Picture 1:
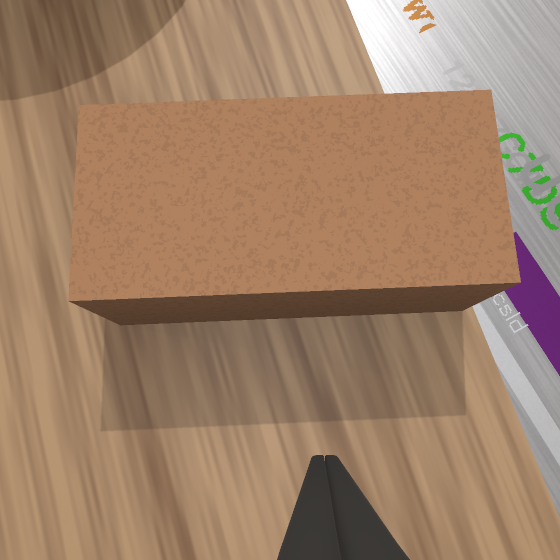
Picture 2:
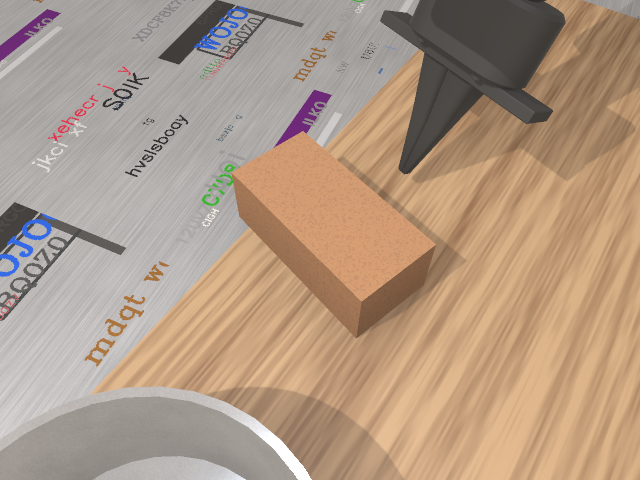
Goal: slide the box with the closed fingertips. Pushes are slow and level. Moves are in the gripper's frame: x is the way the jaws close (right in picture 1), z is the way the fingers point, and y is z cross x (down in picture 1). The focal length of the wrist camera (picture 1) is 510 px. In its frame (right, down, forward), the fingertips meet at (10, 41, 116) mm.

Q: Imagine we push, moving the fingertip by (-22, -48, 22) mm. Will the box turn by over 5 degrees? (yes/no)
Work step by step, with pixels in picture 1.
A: The push goes from (324, 461) to (230, 240).
In picture 1, it goes mostly up.
The center of mass is at (289, 218). Projected to the push's height, it's at (288, 223).
The push's line passes left of the center of mass.
Pushing up, left of the center of mass, turns it clockwise.
Answer: yes

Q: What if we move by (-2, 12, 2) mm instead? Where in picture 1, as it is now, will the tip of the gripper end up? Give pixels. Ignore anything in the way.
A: (315, 501)
